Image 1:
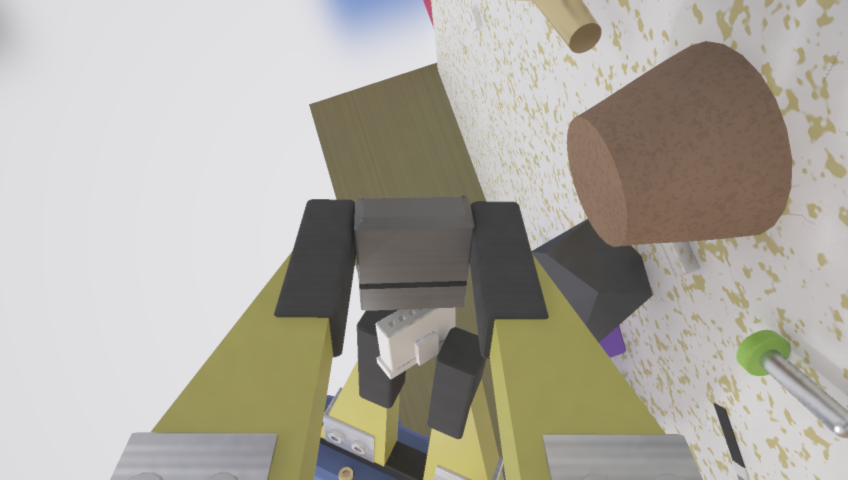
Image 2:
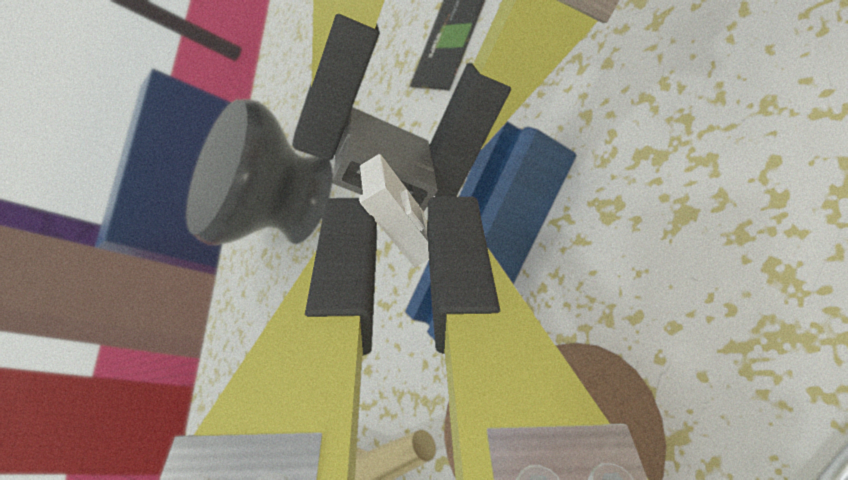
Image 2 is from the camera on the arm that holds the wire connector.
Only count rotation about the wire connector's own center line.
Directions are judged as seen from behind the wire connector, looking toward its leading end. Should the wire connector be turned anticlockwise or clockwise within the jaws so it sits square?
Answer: Clockwise
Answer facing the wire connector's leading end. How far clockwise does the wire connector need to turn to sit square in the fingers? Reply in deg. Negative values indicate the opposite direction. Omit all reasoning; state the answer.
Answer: -31
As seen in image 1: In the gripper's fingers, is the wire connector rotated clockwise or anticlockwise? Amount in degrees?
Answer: Clockwise, 31°
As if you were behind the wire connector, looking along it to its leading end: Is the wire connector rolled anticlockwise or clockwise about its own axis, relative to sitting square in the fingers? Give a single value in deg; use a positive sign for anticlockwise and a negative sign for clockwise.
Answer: 31
